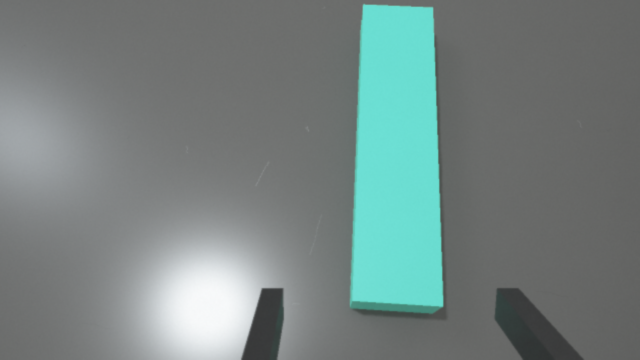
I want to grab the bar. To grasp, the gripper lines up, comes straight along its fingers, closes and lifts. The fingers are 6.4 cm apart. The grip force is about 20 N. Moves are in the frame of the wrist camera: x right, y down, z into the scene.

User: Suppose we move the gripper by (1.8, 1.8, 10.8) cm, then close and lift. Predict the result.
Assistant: It's held firmly, and lifts cleanly.

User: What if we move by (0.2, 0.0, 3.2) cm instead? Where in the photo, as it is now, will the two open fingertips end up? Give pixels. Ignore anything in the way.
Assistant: (296, 281) and (468, 281)

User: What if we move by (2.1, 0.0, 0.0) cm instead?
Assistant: (353, 302) and (564, 302)

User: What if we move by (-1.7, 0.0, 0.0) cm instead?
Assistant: (227, 302) and (438, 302)

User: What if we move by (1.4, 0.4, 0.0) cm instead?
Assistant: (328, 314) and (539, 314)
